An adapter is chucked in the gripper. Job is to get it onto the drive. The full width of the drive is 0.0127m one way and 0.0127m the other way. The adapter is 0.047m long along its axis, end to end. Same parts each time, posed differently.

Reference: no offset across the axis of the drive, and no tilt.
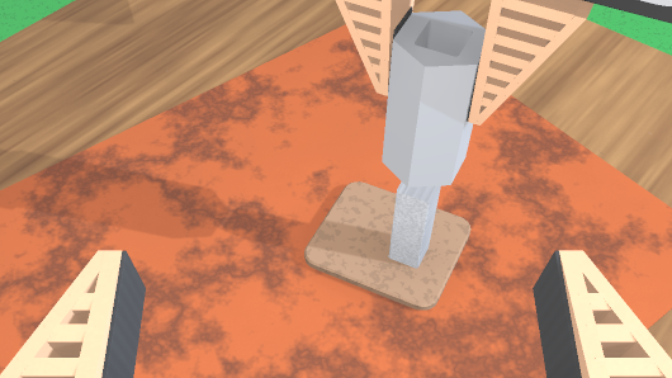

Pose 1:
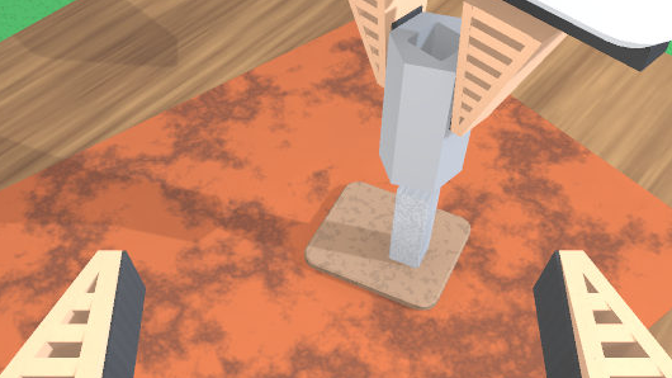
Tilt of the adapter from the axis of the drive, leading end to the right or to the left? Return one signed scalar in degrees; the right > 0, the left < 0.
0
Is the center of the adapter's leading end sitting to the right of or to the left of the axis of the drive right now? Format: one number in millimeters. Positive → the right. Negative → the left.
-1.2
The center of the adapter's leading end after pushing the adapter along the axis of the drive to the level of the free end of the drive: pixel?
x=416, y=186
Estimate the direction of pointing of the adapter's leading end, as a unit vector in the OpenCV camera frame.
[0.00, 0.55, 0.83]

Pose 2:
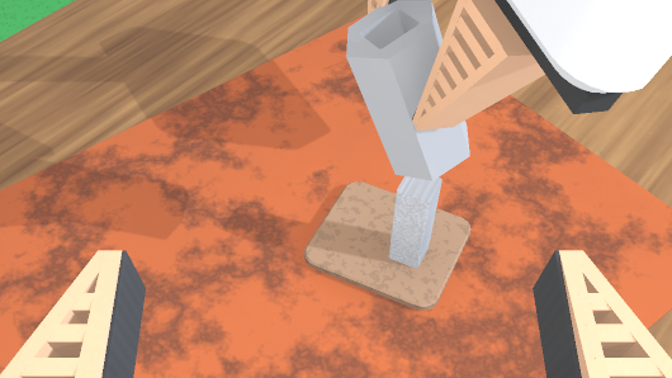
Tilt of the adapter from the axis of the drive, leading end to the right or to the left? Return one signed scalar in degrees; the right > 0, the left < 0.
22
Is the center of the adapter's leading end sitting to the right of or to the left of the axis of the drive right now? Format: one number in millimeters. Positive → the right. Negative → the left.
2.0
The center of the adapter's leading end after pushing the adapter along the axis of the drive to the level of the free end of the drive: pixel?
x=424, y=188
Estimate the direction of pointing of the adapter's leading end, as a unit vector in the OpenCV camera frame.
[0.37, 0.56, 0.74]

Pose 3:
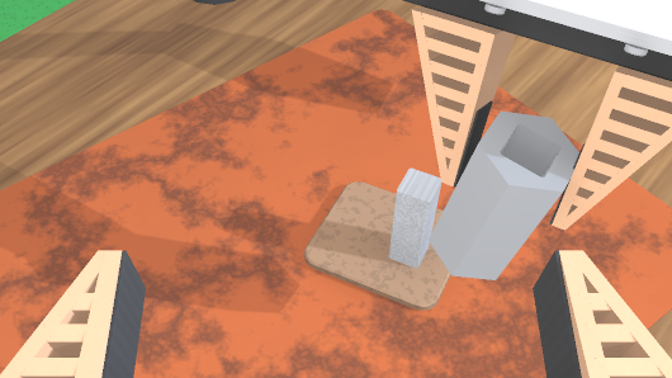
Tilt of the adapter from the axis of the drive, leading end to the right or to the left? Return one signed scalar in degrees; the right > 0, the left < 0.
-10
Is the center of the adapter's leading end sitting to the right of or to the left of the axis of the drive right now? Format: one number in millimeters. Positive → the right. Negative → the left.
21.0
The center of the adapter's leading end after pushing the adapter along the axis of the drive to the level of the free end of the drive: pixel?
x=468, y=253
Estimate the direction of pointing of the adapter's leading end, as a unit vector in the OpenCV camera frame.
[-0.14, 0.45, 0.88]
